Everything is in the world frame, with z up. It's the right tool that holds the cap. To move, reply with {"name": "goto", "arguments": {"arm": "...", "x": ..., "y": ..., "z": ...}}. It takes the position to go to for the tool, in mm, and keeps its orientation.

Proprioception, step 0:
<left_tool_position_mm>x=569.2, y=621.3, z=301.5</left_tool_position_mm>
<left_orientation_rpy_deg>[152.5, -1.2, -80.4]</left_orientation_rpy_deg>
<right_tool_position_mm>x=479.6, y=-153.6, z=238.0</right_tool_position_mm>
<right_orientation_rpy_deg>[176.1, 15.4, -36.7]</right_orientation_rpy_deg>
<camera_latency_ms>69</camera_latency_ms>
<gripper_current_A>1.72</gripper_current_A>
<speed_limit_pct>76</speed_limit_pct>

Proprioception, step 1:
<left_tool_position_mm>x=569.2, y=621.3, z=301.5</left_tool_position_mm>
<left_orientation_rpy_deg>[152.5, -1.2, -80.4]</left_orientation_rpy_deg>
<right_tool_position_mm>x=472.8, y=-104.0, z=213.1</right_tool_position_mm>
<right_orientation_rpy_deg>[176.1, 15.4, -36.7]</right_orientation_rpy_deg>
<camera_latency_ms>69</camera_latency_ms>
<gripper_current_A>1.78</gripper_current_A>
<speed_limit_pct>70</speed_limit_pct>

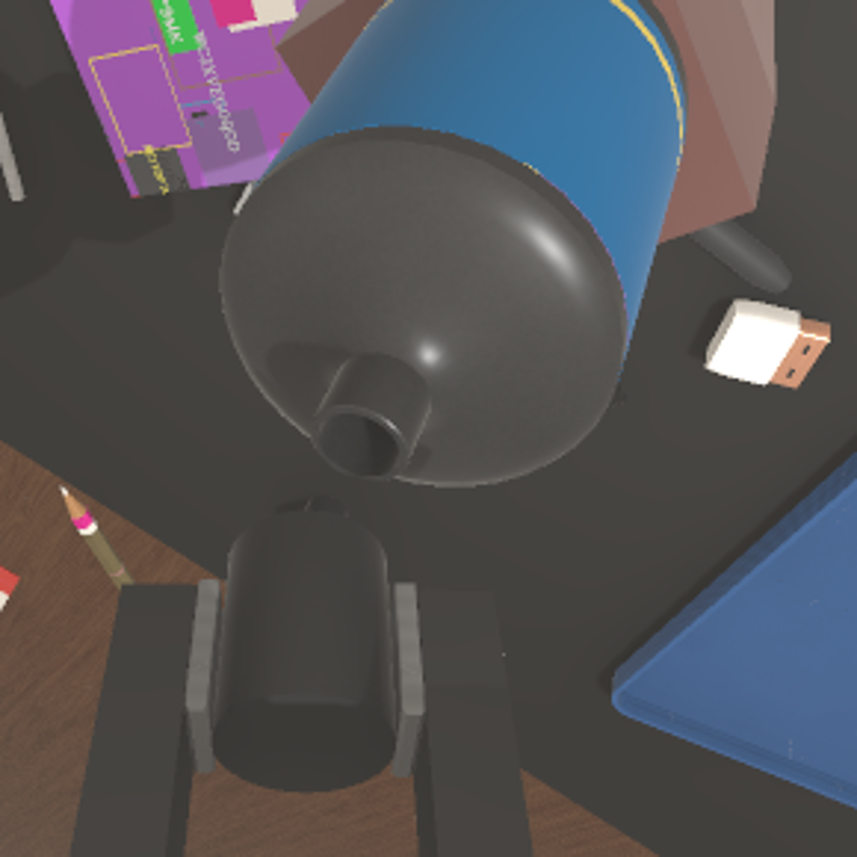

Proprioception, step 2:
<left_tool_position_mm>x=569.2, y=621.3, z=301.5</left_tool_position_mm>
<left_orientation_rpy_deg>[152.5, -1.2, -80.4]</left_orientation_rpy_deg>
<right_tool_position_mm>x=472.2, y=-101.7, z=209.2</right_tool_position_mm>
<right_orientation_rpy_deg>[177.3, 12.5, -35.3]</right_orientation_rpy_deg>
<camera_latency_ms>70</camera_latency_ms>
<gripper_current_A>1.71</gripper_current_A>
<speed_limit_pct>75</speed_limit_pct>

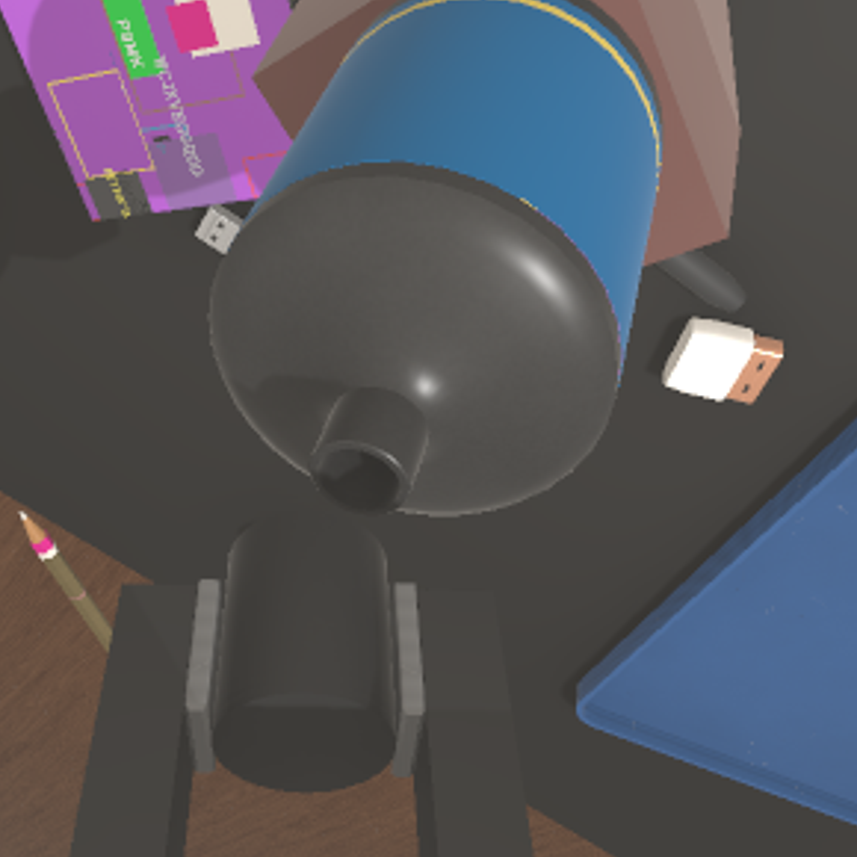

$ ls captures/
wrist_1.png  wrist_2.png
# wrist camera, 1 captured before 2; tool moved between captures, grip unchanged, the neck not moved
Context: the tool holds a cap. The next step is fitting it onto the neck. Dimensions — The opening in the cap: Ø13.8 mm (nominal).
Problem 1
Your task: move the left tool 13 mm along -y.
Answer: {"name": "goto", "arguments": {"arm": "left", "x": 569.2, "y": 608.3, "z": 301.5}}
